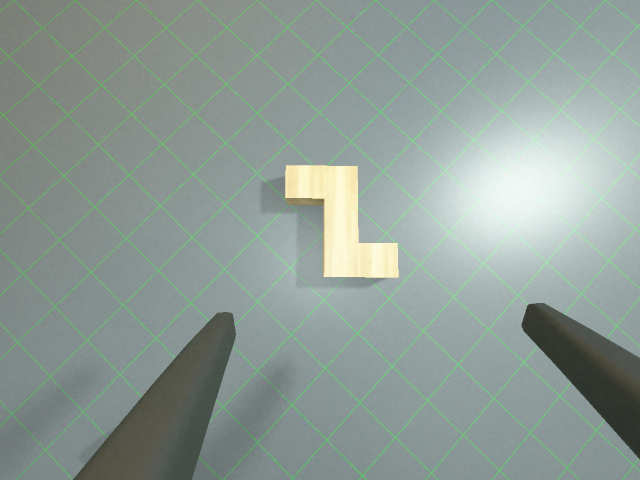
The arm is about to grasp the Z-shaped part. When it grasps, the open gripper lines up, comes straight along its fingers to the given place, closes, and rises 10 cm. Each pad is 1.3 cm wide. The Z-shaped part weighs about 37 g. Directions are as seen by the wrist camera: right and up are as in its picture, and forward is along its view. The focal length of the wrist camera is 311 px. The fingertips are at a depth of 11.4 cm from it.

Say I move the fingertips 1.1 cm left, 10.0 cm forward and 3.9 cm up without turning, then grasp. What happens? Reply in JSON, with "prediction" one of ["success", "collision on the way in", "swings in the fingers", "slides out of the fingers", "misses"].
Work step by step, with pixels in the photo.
Open fingertips: (258, 228) and (413, 224)
Their height above the table: 1.4 cm
Way in: clear.
The fingers overlap it by 1.3 cm from their tips.
Width at the pads: 2.3 cm
Once gripped, the pads press on it head-on.
Weight: about 37 g
Center of mass: (339, 223)
The pads can hold that.
Answer: {"prediction": "success"}
